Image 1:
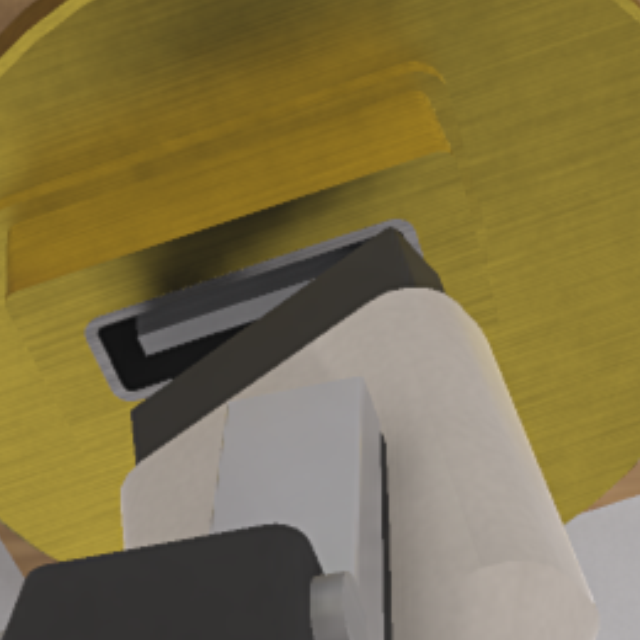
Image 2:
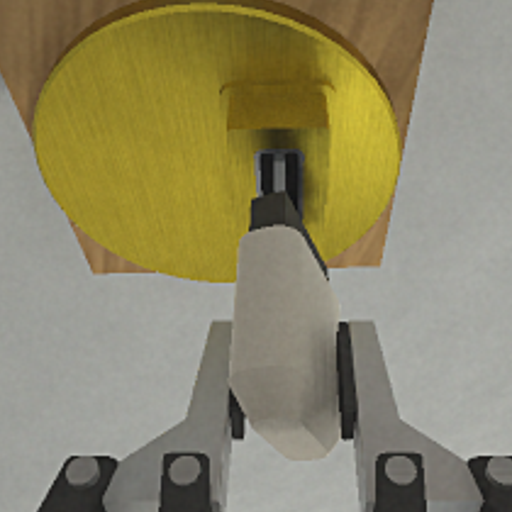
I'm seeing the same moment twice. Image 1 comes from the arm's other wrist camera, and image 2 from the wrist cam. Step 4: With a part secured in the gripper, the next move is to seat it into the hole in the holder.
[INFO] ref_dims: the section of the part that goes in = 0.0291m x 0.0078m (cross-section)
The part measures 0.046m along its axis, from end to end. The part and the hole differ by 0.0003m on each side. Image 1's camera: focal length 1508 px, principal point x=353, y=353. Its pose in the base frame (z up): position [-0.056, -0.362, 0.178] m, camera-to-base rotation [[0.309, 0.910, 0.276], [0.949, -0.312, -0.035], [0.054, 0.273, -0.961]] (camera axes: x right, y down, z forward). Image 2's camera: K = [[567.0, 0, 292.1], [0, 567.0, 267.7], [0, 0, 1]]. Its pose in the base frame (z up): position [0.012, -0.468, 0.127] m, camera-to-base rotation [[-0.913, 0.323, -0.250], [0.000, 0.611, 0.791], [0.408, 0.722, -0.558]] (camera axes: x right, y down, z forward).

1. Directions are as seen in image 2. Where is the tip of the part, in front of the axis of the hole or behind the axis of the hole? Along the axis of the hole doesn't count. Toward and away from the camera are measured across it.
Behind
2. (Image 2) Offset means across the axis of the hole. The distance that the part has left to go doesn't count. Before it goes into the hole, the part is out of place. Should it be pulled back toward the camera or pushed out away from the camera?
Pulled back
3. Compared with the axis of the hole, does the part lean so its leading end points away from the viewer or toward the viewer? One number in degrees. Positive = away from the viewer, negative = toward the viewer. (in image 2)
0
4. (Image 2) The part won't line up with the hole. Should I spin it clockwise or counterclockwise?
Spin it 21° clockwise.
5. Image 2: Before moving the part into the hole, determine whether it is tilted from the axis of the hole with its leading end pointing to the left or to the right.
Right
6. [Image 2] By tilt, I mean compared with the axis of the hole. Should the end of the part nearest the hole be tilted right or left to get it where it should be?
left
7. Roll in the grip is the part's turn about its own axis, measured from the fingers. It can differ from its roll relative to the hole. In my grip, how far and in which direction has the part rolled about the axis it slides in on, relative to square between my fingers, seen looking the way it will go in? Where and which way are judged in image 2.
21° counterclockwise
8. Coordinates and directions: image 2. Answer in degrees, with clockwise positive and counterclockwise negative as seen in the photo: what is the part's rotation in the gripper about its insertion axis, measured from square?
-21°
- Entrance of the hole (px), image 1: x=260, y=312
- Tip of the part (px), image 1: x=282, y=344
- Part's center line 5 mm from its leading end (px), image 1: x=291, y=380
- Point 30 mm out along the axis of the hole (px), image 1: x=306, y=535
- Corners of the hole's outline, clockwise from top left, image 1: x=94, y=328, x=401, y=226, x=422, y=296, x=126, y=394
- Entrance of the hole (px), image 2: x=280, y=202
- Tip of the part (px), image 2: x=292, y=237
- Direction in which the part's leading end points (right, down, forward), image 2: [0.00, -0.80, 0.61]
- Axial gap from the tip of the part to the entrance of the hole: 0.91 cm
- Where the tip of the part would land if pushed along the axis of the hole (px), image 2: x=291, y=207
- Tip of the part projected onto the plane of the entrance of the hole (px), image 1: x=269, y=286
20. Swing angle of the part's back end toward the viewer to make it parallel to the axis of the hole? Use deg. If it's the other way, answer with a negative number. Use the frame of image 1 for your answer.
+2
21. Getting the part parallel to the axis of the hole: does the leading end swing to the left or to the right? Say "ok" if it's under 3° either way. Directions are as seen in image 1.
ok
